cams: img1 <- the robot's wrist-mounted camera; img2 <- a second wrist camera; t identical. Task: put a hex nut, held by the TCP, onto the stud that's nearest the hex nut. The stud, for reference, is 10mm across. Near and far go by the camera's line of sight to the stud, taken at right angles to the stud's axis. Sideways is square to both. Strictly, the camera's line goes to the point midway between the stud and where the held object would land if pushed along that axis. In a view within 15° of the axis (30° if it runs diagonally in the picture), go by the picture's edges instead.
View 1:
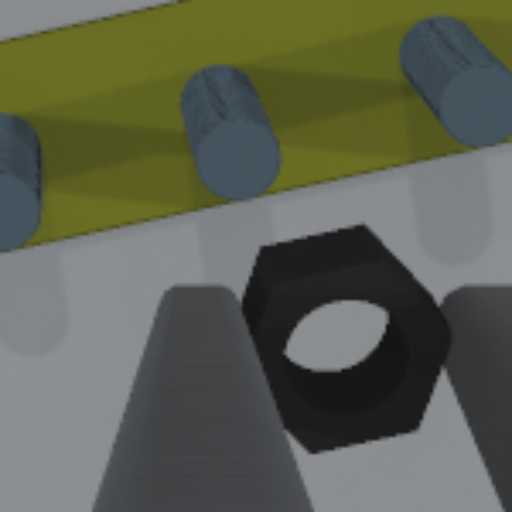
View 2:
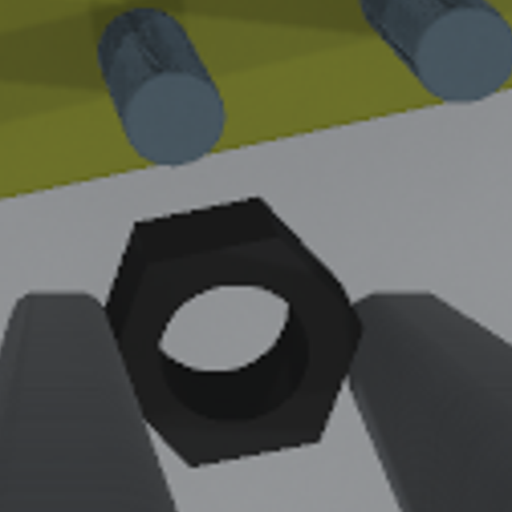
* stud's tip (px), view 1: (238, 161)
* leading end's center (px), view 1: (328, 316)
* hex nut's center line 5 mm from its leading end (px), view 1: (339, 340)
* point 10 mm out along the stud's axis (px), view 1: (249, 191)
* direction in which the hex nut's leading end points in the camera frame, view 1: [-0.02, -0.25, 0.97]
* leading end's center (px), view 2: (216, 306)
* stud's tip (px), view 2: (174, 119)
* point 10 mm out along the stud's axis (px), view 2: (190, 153)
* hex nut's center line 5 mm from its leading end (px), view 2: (226, 334)
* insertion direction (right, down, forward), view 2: [0.00, -0.25, 0.97]
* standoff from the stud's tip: 0.044 m
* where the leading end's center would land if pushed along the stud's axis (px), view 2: (141, 123)
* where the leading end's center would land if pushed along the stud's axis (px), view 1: (266, 157)
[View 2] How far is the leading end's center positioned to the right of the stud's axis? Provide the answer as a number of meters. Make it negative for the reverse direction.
-0.003
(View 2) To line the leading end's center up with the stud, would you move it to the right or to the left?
right
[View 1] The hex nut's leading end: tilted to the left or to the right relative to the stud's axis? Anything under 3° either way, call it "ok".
ok
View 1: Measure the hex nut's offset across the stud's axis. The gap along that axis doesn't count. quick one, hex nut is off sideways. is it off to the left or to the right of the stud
to the right
